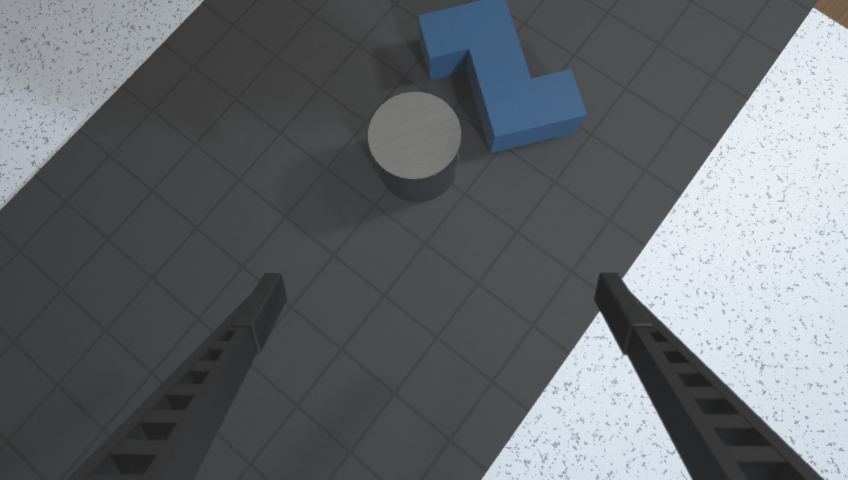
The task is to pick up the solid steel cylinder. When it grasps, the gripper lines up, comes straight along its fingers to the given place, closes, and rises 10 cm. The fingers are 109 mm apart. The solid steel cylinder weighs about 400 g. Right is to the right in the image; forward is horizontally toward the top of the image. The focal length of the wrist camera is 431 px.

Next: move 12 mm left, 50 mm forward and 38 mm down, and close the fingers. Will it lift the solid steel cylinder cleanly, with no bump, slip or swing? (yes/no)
no

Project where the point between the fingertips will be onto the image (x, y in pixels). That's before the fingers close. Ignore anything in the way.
[412, 184]
